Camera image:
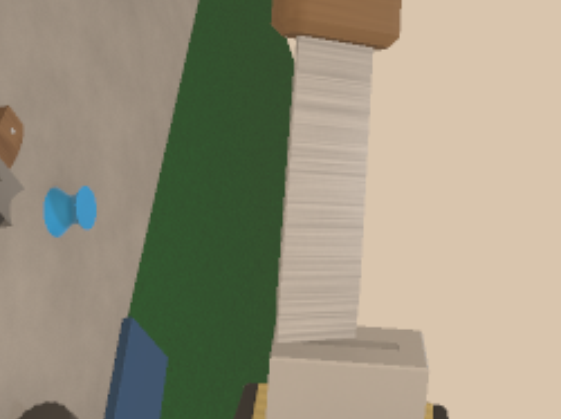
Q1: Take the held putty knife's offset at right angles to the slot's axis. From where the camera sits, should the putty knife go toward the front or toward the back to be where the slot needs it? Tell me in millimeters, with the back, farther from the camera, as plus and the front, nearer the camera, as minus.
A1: +2 mm
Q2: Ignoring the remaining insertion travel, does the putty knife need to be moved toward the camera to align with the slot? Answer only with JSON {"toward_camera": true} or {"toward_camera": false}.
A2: {"toward_camera": false}
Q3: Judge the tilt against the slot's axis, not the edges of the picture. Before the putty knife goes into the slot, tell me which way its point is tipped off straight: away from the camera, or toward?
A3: Toward
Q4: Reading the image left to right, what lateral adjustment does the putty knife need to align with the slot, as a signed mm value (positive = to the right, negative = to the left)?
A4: +6 mm
